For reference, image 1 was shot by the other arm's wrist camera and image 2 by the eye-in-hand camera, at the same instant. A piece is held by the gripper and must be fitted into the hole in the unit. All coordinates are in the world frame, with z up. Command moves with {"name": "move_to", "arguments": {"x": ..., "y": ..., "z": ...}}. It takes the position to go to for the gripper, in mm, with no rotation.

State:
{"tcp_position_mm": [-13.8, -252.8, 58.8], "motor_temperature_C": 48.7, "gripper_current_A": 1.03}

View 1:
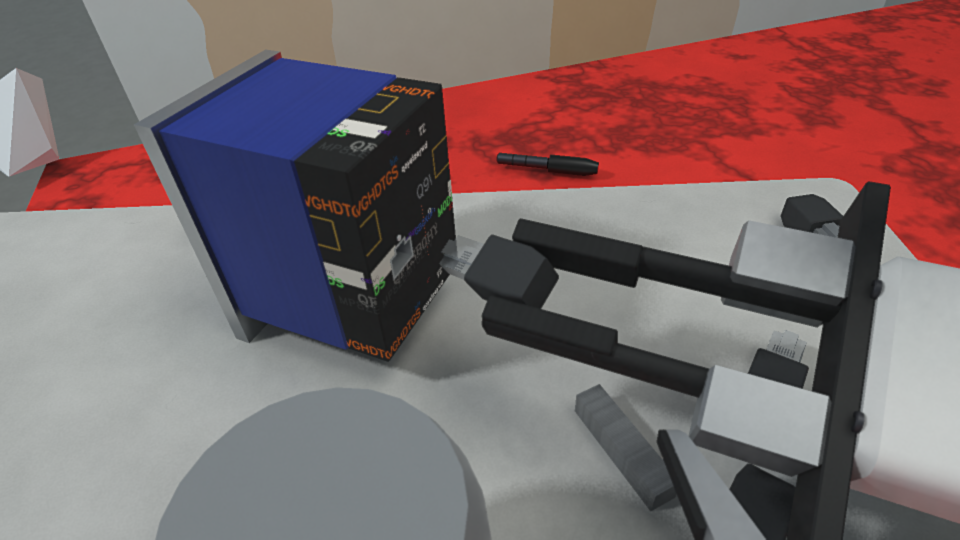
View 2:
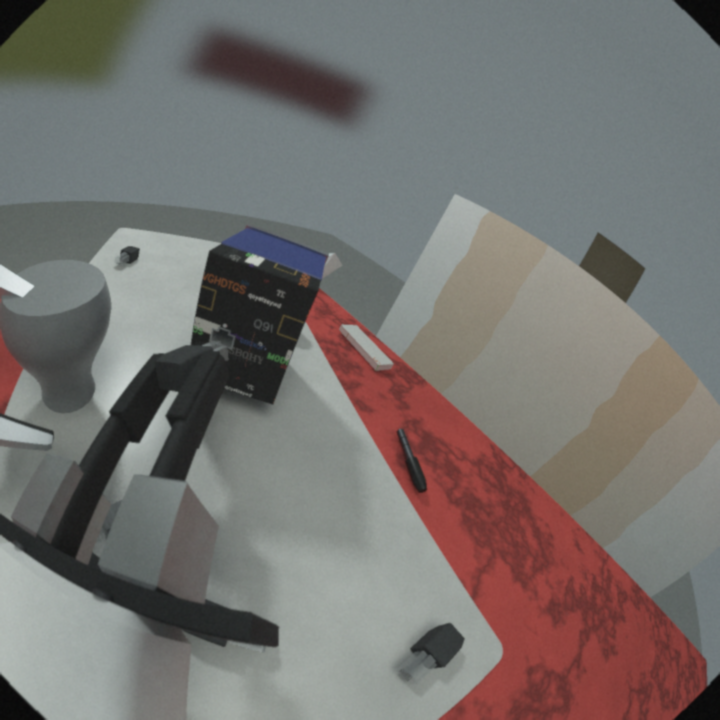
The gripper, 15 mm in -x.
{"name": "move_to", "arguments": {"x": -28.8, "y": -252.8, "z": 58.8}}
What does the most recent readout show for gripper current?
1.03 A
